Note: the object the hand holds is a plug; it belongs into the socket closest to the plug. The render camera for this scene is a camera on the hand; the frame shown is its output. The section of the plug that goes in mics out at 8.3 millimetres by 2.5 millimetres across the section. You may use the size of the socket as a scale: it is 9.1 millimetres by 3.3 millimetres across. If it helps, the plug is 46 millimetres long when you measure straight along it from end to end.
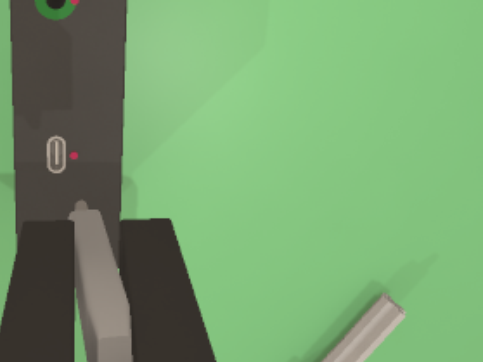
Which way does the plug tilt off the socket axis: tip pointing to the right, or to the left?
left
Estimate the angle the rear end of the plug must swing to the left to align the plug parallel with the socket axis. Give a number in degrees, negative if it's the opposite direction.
+5
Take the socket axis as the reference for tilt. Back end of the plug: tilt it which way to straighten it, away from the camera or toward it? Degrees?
Away from the camera, 12°
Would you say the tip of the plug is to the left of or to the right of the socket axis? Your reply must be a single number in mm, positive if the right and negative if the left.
+6.0
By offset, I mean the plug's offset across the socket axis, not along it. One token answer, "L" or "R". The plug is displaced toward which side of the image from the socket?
R
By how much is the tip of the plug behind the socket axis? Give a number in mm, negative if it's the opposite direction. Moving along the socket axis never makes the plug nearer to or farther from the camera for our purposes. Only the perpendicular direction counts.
+0.1
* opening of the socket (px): [56, 154]
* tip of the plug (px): [81, 218]
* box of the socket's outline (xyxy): [49, 138, 62, 170]
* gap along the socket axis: 25.5 mm
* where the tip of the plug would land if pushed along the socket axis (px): [80, 155]
